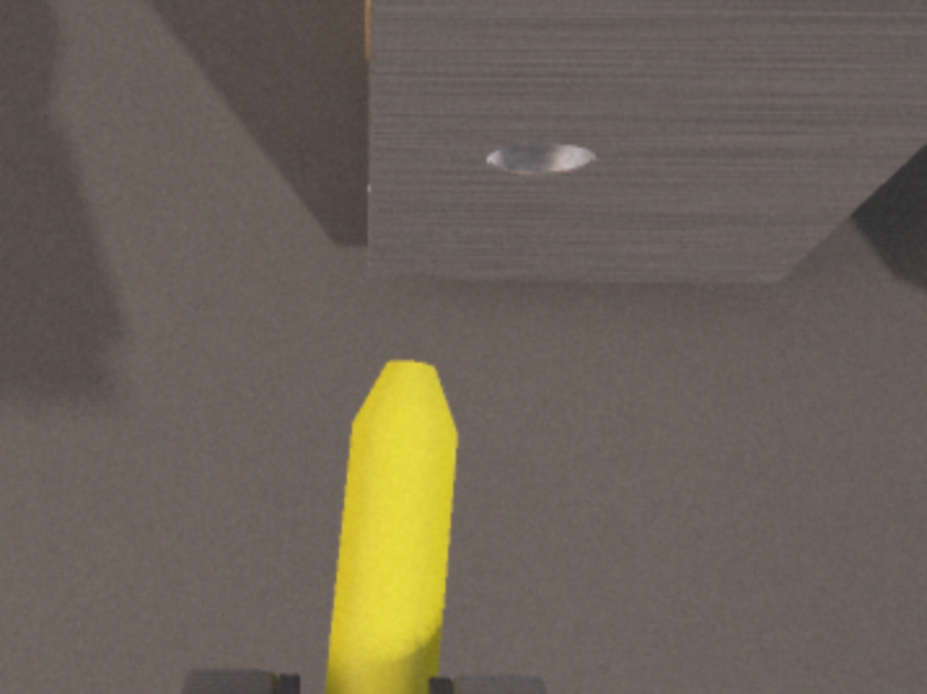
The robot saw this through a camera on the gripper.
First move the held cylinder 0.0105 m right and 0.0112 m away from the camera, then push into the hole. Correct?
No. Tilt the held cylinder's tail end 5° right and 3° away from the camera, pivoting on its tip. Then make that move, and slide it straight in.
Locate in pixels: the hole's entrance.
(541,159)
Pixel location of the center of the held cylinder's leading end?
(410,366)
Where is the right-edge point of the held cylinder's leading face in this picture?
(435,369)
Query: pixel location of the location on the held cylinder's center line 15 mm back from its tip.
(391,575)
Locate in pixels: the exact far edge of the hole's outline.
(539,174)
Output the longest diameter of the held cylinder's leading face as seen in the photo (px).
49
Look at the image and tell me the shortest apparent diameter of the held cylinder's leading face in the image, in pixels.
11
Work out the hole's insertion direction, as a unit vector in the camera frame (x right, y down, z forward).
[0.02, -0.94, 0.34]
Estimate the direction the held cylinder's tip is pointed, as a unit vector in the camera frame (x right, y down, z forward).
[0.11, -0.92, 0.37]
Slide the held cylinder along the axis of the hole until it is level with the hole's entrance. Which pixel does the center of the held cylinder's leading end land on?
(410,120)
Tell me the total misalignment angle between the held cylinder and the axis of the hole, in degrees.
6
